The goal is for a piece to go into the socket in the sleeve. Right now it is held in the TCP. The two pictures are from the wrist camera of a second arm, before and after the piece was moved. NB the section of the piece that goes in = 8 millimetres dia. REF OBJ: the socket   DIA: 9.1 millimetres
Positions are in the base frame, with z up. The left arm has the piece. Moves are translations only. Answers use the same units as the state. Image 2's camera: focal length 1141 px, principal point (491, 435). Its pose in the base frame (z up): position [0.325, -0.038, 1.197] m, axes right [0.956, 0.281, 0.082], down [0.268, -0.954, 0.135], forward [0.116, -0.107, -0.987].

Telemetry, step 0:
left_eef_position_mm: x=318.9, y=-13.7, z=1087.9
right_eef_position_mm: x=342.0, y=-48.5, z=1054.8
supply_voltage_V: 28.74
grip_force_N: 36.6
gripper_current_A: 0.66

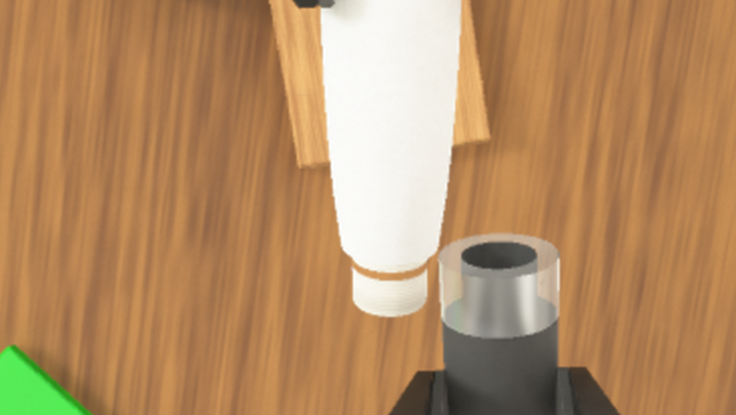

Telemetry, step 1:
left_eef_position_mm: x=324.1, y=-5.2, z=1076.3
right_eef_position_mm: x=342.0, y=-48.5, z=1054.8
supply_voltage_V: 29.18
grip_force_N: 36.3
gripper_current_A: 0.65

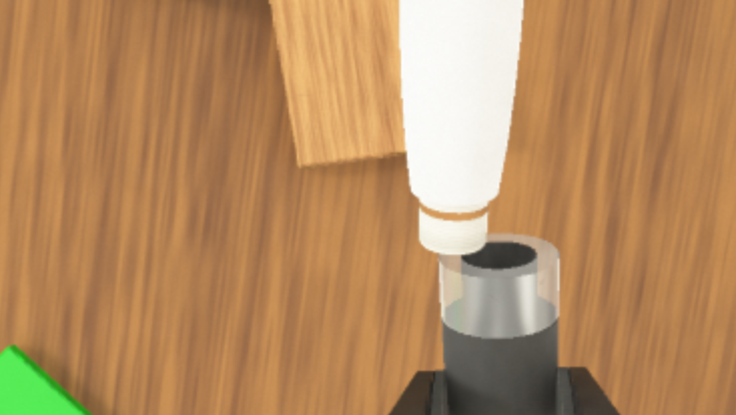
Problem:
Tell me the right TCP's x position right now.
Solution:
342.0
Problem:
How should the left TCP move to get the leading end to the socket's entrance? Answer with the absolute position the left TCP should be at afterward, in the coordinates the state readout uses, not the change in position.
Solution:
x=329.9, y=-5.2, z=1075.9
